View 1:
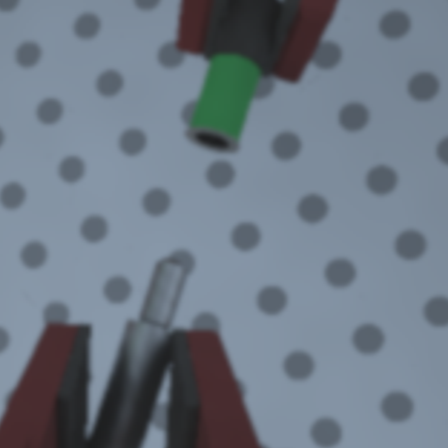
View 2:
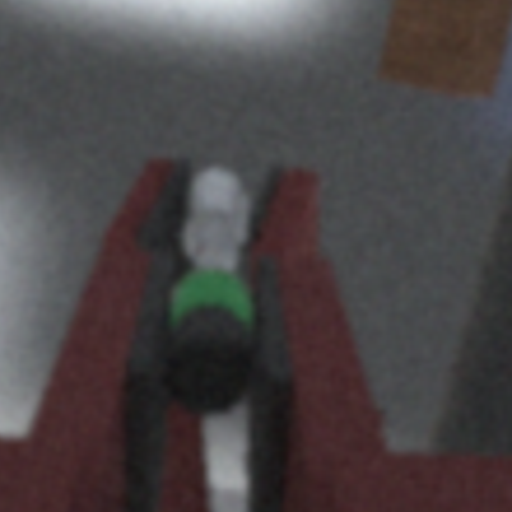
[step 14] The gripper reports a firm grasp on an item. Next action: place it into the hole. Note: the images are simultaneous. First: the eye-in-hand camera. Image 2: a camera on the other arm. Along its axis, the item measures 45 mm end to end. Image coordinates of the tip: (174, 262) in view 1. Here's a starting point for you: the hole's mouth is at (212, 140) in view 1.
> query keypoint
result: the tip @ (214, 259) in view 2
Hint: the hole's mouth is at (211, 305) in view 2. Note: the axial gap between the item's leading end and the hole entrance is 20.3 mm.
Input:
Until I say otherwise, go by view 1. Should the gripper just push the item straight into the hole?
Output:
Yes. It's lined up and straight, so guide it straight in.
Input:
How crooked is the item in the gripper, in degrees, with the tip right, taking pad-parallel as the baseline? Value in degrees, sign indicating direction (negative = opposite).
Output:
+15
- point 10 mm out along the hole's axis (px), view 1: (193, 200)
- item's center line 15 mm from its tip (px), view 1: (145, 351)
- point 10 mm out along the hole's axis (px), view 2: (212, 281)
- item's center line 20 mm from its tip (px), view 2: (215, 223)
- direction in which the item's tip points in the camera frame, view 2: [-0.05, 0.34, -0.94]
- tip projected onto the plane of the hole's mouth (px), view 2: (212, 305)
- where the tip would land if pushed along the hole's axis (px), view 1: (213, 140)
